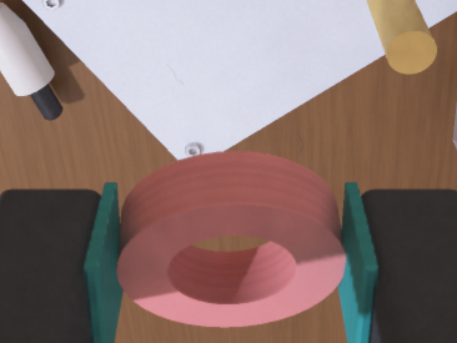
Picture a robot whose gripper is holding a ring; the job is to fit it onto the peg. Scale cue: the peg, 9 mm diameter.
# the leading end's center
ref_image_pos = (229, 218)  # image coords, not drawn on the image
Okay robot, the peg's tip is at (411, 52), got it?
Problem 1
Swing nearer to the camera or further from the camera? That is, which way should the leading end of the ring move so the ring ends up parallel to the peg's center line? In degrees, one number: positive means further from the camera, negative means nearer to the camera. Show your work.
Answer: If it were straight, the ring would be seen about 42° from end-on
It's seen about 56° from end-on
Its back end leans 56 - 42 = 14° further from the camera, so its leading end points nearer to the camera
Answer: 14
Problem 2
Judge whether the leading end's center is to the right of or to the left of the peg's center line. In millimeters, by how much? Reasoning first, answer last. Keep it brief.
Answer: Leading end at (229, 218), peg at (411, 52)
Gap along the axis ≈ 41.1 mm
Pushed straight on, it lands at (227, 63)
Its miss has a component of 182.3 px to the left
Scale that way ≈ 5.56 px/mm
Offset = 182.3 / 5.56 = 32.8 mm
Answer: Left, 32.8 mm
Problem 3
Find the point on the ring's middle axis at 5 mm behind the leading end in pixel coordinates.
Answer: (231, 250)
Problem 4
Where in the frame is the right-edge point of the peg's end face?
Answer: (436, 47)
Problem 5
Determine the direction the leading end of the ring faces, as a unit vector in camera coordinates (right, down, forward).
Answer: [-0.04, -0.69, 0.72]
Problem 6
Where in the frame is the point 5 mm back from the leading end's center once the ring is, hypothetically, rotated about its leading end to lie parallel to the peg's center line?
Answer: (229, 244)
